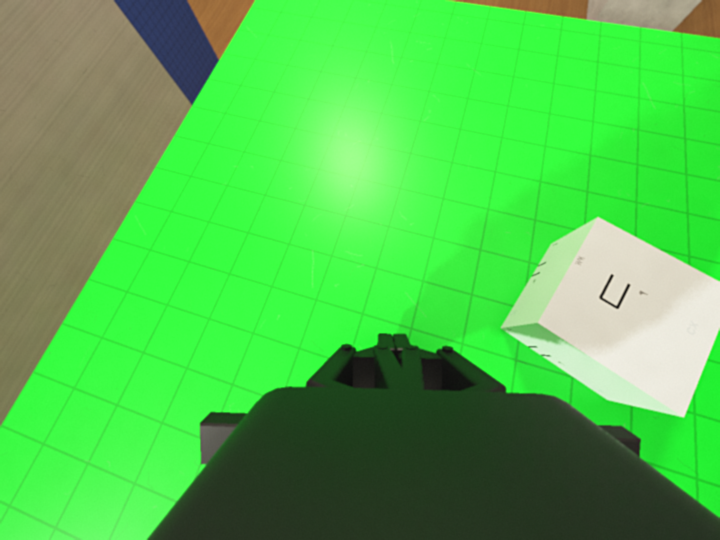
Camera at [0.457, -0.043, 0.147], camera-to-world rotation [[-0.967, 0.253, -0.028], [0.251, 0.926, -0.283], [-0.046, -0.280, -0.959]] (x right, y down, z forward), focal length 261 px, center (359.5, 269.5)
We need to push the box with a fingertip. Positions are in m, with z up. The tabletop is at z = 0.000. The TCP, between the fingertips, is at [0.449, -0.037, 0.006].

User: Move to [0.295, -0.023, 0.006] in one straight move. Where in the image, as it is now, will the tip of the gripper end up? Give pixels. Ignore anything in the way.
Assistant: [686, 303]

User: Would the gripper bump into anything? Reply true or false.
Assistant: true
